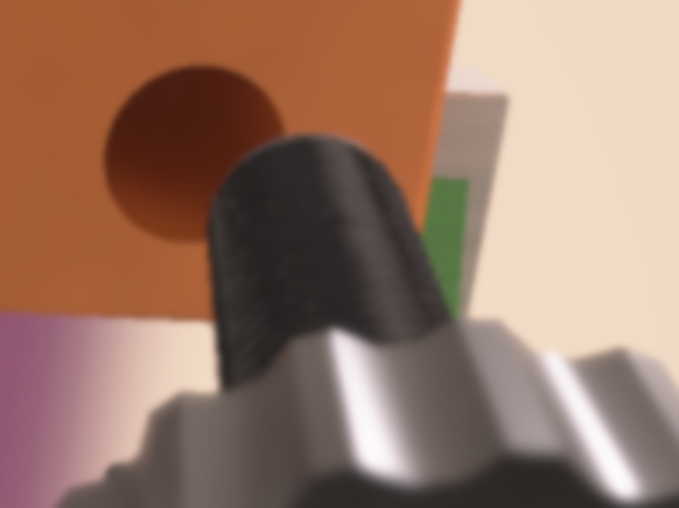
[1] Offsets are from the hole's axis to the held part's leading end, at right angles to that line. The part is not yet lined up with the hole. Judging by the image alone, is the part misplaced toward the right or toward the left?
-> Toward the right

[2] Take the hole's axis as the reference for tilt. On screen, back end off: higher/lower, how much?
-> Lower, 2°

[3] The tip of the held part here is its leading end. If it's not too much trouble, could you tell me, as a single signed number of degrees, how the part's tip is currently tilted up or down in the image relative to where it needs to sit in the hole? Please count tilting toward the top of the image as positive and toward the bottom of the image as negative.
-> +2°

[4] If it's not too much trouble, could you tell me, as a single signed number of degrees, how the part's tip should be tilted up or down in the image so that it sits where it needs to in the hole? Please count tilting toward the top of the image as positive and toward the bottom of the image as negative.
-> -2°

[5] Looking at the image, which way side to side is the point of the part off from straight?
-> Right

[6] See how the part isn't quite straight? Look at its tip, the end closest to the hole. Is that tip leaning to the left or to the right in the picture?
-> Right

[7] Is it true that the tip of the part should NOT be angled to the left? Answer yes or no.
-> no
